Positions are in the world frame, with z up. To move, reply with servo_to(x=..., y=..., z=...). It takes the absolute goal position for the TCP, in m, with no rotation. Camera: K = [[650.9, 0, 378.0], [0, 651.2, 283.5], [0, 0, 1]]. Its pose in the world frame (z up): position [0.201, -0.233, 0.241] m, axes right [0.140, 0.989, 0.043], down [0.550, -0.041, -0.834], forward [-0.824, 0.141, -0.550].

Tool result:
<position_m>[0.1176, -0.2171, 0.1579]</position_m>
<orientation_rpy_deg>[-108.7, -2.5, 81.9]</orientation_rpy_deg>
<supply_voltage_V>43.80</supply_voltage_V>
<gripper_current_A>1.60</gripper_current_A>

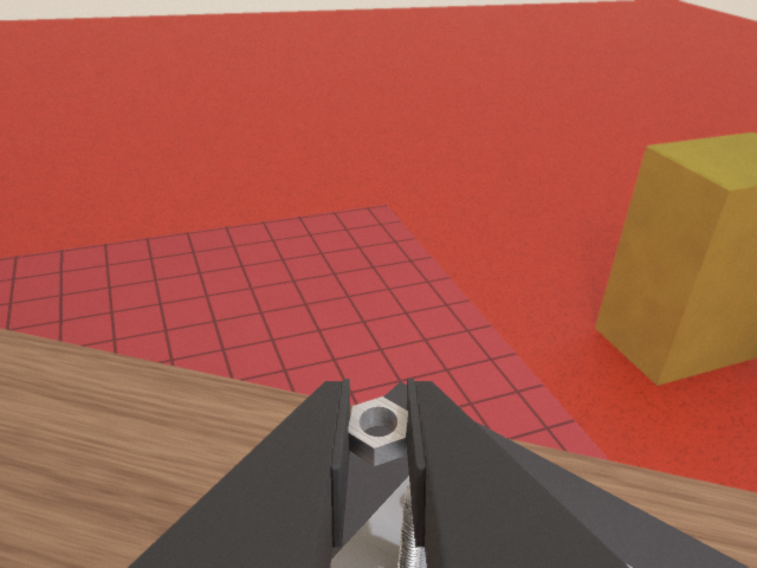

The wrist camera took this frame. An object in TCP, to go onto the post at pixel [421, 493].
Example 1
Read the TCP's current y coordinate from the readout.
-0.2171 m
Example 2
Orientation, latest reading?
[-108.7, -2.5, 81.9]
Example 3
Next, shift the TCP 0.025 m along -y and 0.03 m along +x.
servo_to(x=0.1476, y=-0.2421, z=0.1579)
